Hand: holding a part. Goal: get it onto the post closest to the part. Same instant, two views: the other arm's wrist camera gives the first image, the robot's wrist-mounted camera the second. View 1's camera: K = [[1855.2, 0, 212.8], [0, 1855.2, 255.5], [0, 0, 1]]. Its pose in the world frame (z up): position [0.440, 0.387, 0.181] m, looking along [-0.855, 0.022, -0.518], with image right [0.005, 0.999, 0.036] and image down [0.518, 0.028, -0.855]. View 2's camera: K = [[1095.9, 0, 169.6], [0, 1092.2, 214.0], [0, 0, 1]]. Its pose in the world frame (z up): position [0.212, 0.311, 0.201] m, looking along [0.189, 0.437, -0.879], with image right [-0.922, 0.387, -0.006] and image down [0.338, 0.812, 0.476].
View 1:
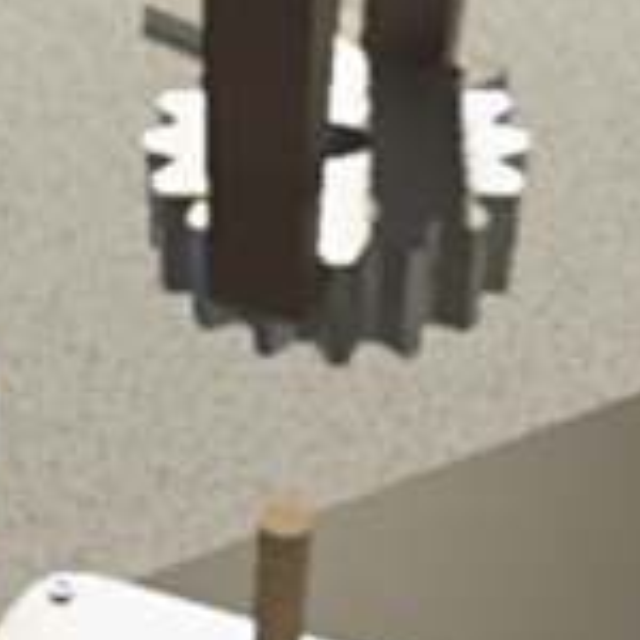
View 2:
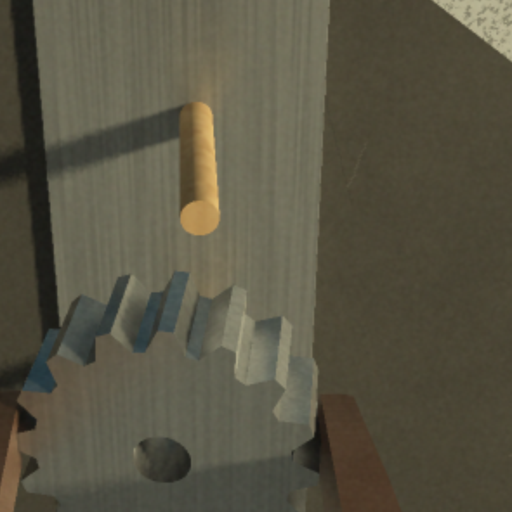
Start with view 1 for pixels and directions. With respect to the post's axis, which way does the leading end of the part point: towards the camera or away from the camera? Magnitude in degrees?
8° away

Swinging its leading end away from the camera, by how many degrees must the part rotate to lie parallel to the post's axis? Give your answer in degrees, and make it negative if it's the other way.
-8

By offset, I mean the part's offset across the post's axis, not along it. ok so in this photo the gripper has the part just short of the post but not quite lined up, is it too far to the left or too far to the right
too far to the right

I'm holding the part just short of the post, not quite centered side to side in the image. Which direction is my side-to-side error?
Rightward.

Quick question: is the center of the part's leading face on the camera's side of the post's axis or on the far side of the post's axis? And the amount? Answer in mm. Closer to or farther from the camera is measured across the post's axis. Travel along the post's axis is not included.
5.4 mm to the camera's side

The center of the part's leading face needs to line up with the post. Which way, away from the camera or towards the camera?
Away

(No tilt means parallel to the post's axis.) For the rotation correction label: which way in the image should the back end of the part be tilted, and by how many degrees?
Right, 2°

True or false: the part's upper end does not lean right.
true
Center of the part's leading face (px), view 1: (333, 243)
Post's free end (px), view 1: (285, 517)
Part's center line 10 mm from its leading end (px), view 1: (334, 175)
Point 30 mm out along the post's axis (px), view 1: (298, 331)
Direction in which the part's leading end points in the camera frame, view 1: [0.02, 0.78, 0.63]
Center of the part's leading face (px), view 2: (177, 393)
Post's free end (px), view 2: (199, 218)
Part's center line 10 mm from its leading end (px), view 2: (167, 436)
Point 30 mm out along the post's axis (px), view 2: (203, 307)
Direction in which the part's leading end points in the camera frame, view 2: [0.15, -0.47, 0.87]
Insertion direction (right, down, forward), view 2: [0.01, -0.48, 0.88]
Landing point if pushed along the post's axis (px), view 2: (177, 240)
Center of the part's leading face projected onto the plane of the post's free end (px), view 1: (308, 546)
